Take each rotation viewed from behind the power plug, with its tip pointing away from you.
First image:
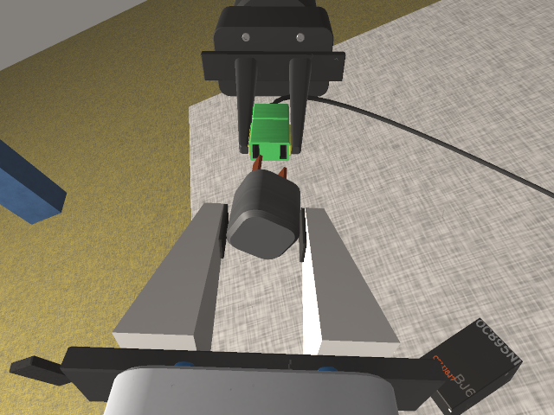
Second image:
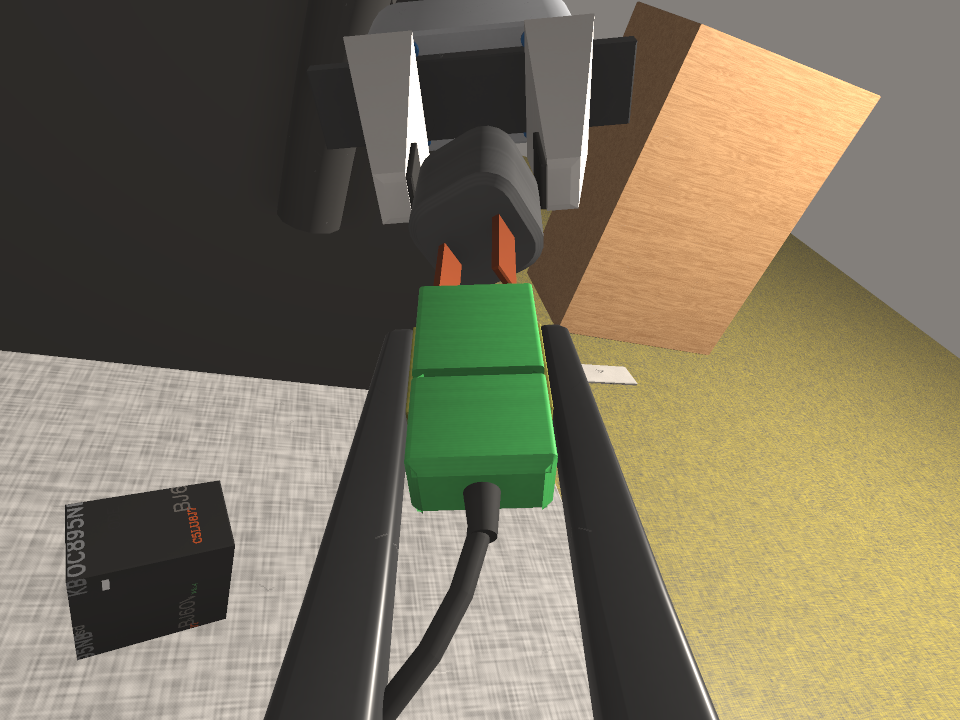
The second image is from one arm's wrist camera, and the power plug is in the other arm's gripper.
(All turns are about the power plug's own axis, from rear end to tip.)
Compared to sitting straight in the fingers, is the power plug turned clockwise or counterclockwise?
clockwise
